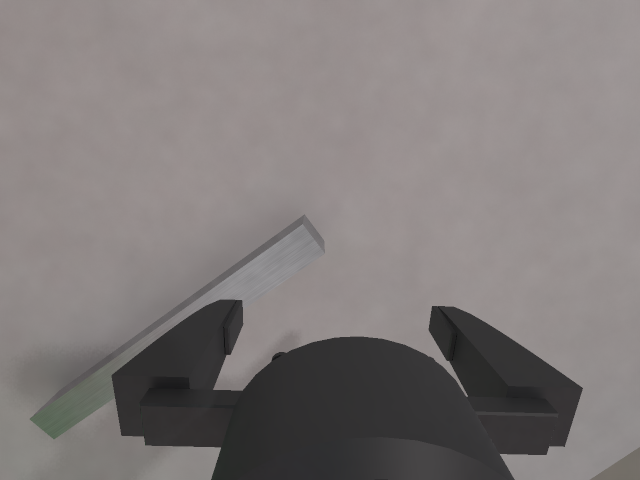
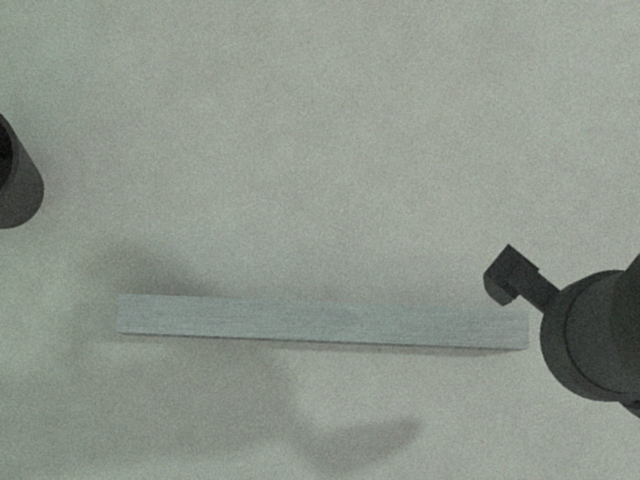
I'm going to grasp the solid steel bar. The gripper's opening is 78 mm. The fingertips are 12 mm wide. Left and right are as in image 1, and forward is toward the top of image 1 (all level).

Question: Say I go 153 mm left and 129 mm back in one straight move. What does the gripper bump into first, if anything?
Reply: Nothing
